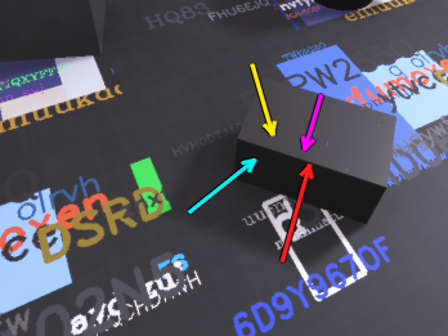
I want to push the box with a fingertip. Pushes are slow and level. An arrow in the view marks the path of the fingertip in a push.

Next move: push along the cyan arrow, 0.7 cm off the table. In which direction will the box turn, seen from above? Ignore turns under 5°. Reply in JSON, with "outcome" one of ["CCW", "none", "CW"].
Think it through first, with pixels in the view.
The push goes from (189, 211) to (254, 160).
In the view, it goes mostly right.
The center of mass is at (313, 148). Projected to the push's height, it's at (309, 161).
The push's line passes above the center of mass.
Pushing right, above the center of mass, turns it clockwise.
Answer: {"outcome": "CW"}
